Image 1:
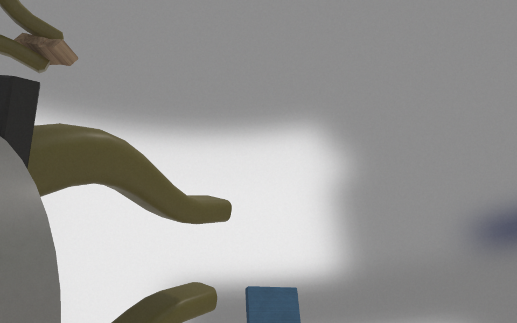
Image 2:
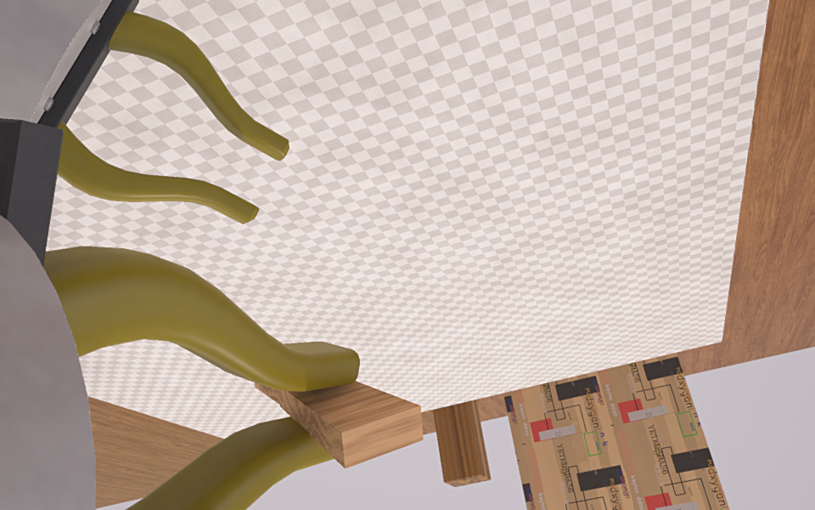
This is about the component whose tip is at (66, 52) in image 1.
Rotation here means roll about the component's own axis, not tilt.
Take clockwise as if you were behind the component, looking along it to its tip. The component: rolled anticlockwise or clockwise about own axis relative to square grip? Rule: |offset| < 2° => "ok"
Anticlockwise

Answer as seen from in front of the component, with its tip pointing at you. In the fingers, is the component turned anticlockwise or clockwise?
Clockwise

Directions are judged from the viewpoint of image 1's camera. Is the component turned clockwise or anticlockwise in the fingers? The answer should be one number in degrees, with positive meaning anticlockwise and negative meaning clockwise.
-16

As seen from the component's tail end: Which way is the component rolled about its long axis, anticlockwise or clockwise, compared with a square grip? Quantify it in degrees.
Anticlockwise, 16°
